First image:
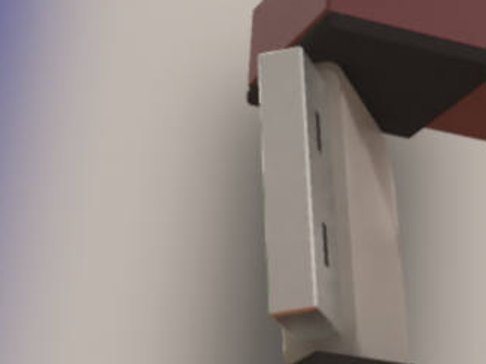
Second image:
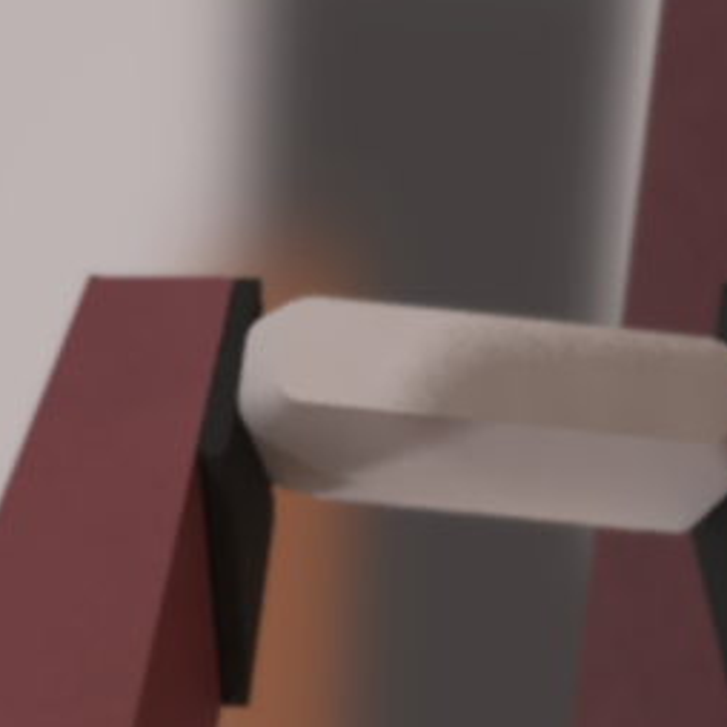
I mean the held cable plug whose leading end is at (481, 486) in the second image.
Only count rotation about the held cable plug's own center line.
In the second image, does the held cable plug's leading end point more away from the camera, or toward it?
away
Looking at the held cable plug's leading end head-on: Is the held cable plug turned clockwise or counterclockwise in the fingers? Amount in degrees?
counterclockwise, 6 deg
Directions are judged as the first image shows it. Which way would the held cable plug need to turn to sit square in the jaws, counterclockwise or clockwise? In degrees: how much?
clockwise, 6 deg
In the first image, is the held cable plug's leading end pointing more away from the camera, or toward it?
toward
